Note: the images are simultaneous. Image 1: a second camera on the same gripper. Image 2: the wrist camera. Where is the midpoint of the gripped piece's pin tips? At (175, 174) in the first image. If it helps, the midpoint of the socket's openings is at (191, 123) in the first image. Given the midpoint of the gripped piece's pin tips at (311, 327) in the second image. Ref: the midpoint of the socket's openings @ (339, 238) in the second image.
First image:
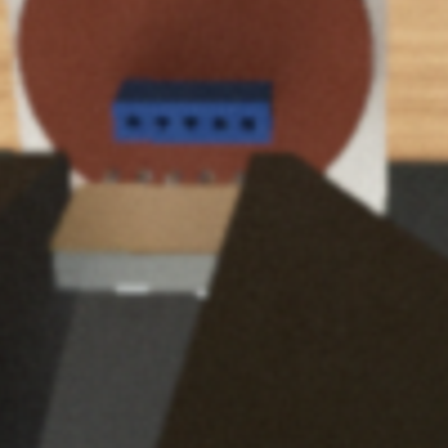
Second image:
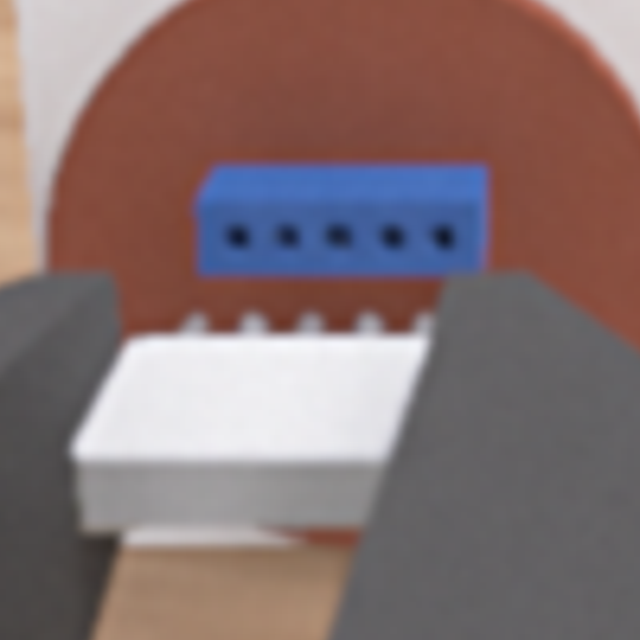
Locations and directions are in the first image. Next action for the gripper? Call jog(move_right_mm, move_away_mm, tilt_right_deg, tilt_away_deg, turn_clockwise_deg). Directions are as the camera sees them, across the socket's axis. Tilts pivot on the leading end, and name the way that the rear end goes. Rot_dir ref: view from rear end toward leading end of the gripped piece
jog(0.1, 0.1, 0, 0, 0)
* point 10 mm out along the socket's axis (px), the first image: (181, 158)
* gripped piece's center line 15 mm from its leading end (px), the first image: (156, 242)
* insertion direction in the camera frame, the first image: [-0.02, -0.30, 0.95]
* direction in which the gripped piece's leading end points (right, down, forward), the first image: [-0.02, -0.30, 0.95]
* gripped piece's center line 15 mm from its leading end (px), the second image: (274, 440)
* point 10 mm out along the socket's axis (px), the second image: (319, 295)
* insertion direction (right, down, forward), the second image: [-0.02, -0.25, 0.97]
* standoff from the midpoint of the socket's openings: 14.5 mm
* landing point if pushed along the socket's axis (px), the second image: (340, 241)
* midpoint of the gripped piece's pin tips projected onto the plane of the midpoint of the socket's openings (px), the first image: (190, 121)
